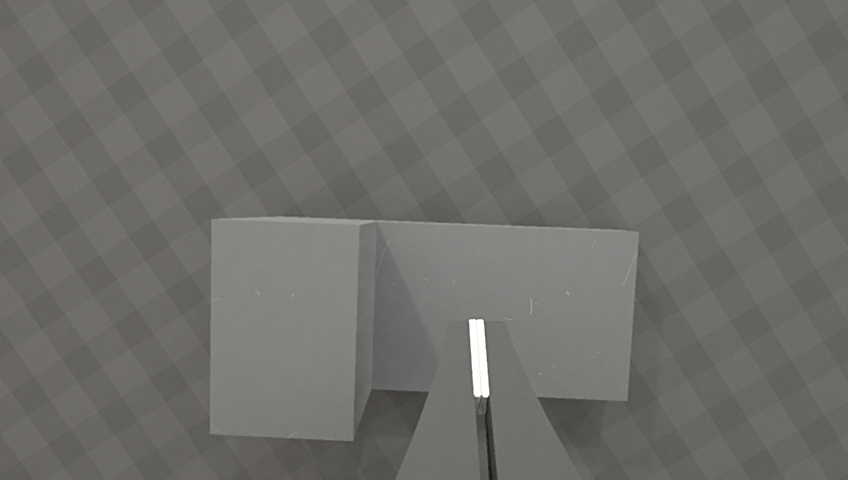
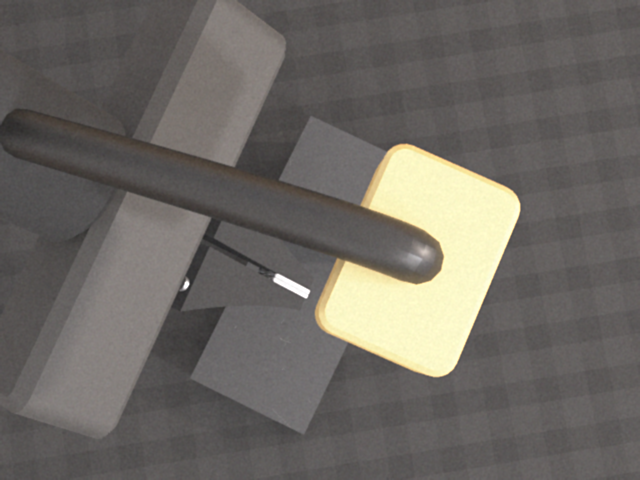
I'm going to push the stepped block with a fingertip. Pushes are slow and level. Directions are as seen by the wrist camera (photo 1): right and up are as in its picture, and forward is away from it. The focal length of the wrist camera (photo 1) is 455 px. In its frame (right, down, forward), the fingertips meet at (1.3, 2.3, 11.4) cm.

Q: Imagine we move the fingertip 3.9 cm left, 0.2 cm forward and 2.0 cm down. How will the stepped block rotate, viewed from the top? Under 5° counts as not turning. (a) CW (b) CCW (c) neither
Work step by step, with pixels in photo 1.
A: The push goes from (474, 330) to (321, 409).
In photo 1, it goes mostly left.
The center of mass is at (394, 308). Projected to the push's height, it's at (387, 326).
The push's line passes below the center of mass.
Pushing left, below the center of mass, turns it clockwise.
Answer: a

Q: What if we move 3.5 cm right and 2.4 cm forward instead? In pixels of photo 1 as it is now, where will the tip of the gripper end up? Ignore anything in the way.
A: (582, 314)

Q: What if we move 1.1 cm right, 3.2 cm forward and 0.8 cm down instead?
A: (497, 336)

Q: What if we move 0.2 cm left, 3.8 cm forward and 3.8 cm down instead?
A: (457, 421)

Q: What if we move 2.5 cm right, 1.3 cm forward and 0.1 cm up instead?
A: (557, 316)

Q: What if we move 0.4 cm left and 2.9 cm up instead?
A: (459, 213)

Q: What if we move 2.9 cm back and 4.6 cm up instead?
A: (492, 112)

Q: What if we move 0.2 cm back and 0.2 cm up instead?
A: (475, 322)
